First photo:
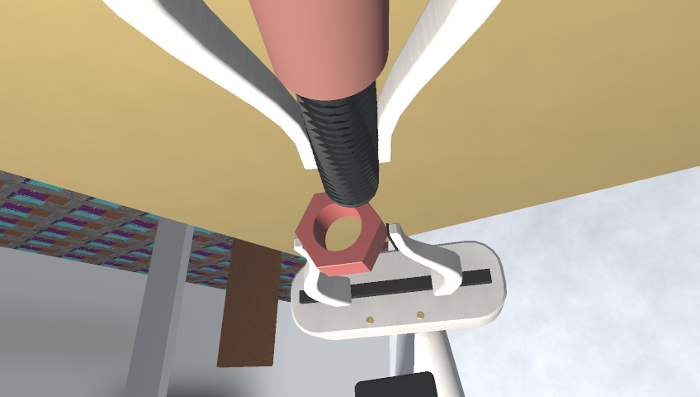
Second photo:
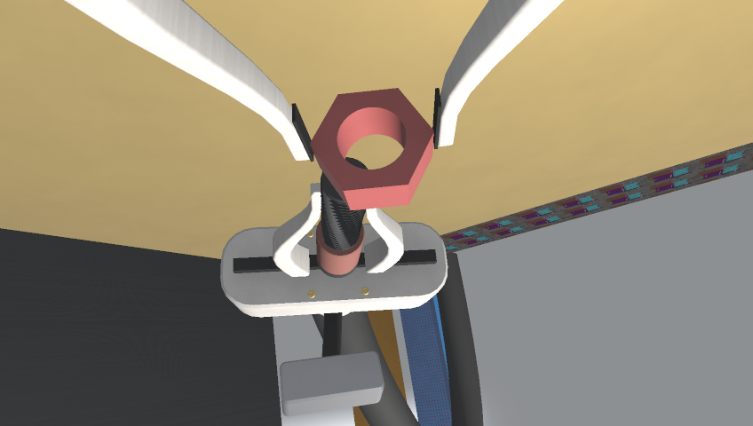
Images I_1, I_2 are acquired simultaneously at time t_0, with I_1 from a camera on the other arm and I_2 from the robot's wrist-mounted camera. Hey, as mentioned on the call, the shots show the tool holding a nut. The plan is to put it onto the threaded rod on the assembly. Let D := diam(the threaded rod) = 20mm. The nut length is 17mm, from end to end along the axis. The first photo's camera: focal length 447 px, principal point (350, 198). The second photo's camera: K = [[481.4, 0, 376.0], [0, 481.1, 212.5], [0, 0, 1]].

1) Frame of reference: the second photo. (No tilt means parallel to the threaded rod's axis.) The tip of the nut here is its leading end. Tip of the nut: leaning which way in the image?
Right

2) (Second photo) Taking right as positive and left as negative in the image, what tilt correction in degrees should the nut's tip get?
-10°

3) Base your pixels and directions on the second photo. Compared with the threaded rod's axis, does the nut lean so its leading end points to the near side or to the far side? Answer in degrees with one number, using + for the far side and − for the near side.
2

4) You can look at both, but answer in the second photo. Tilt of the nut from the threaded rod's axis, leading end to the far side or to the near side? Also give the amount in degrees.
Far side, 2°

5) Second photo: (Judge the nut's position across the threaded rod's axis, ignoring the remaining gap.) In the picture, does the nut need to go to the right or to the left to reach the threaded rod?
It needs to go to the left.

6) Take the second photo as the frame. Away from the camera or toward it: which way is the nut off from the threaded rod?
toward

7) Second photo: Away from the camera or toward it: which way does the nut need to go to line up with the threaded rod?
away
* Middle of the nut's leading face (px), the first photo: (337, 226)
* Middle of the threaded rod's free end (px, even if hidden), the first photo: (351, 182)
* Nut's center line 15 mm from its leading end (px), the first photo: (346, 236)
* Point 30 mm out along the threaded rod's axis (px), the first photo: (356, 212)
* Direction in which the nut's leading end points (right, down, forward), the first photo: [-0.25, -0.36, -0.90]
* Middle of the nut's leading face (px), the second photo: (375, 162)
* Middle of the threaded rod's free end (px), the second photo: (346, 179)
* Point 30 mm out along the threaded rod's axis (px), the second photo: (350, 141)
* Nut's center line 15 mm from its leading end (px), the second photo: (372, 140)
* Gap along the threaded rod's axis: 0.027 m
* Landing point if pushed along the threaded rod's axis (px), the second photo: (368, 193)
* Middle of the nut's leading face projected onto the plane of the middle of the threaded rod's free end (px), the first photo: (329, 201)

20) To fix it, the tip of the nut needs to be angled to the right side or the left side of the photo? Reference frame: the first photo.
It needs to be angled to the right side.

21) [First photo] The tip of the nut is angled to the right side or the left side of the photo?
It is angled to the left side.
